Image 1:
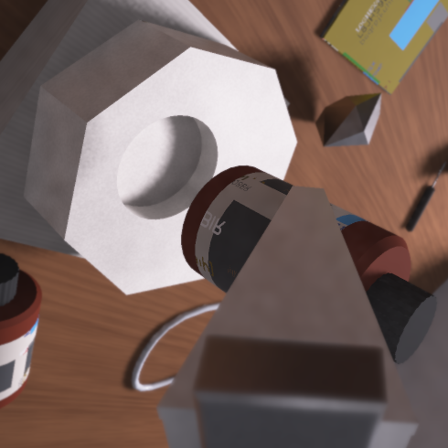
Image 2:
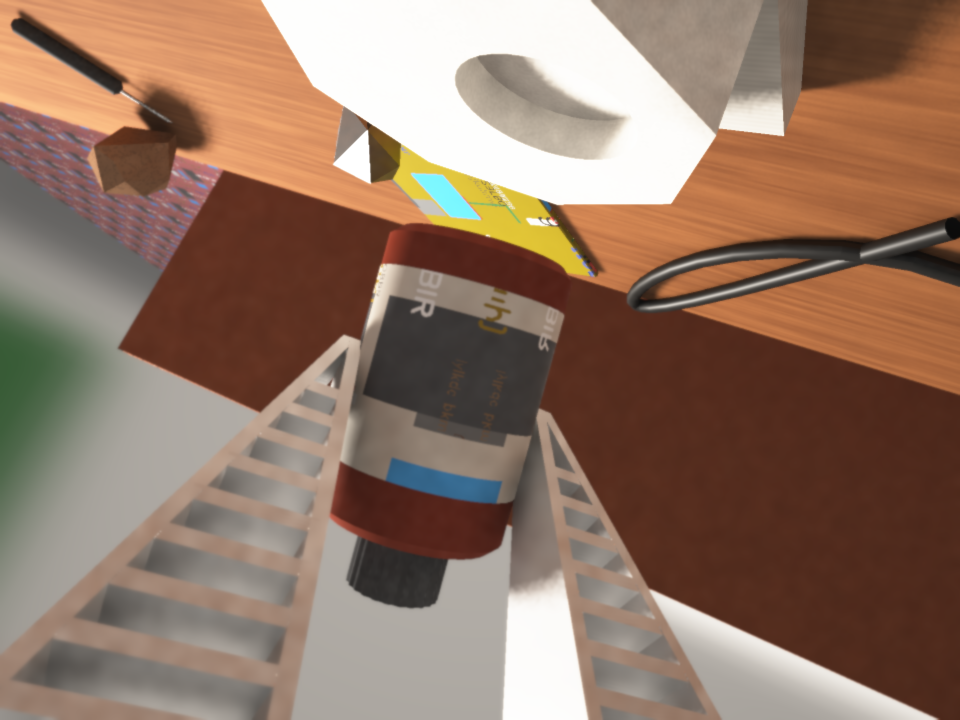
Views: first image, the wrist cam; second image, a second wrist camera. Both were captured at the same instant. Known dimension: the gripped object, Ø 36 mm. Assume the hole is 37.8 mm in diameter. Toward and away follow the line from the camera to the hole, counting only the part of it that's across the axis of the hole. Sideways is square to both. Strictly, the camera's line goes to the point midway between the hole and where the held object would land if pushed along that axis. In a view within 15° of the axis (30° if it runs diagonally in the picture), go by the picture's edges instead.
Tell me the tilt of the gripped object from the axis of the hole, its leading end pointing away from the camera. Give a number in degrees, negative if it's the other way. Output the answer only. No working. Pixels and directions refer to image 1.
3.3
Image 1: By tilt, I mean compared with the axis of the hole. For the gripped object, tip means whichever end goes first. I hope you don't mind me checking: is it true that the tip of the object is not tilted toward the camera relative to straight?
Yes
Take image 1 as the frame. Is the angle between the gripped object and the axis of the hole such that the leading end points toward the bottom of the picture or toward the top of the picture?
down
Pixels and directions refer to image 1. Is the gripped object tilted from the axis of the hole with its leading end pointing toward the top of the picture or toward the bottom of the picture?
down
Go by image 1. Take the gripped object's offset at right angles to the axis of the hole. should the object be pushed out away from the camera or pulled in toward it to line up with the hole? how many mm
pulled in toward the camera, 1 mm
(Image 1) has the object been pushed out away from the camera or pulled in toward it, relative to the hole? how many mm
pushed out away from the camera, 1 mm
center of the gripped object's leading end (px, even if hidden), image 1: (227, 219)
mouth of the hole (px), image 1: (171, 169)
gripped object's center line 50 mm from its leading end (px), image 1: (358, 296)
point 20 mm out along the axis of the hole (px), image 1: (208, 197)
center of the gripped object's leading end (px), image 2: (483, 250)
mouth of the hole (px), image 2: (544, 112)
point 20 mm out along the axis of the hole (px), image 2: (509, 206)
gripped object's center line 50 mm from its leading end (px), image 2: (415, 502)
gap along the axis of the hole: 30 mm
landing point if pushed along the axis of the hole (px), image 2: (537, 106)
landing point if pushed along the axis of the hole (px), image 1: (169, 175)
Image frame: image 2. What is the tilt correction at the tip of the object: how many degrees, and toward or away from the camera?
3.9° away from the camera
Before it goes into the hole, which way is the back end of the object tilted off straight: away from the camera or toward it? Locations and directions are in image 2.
The back end is tilted 3.9° away from the camera.
